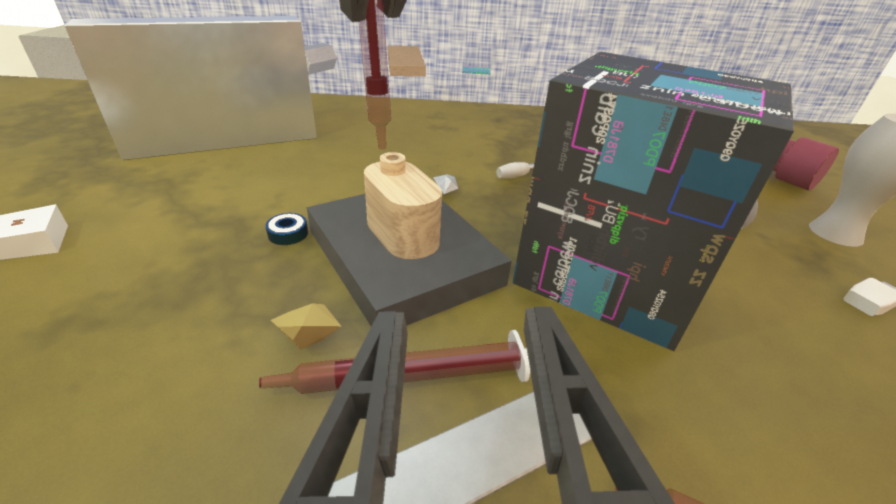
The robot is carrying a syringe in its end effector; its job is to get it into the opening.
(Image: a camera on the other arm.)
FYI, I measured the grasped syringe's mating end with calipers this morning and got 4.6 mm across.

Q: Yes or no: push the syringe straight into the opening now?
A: No. Tilt the syringe's back end 2° right and 2° towards the camera, pivoting on its tip. Shift the syringe 4.4 mm right and 8.4 mm towards the camera. Then slide it straight in.
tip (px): [382, 148]
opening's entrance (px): [392, 157]
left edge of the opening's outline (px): [386, 157]
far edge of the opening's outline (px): [392, 154]
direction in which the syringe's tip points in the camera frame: [0.00, 0.82, 0.57]
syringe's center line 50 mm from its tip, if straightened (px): [377, 26]
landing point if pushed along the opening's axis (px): [382, 149]
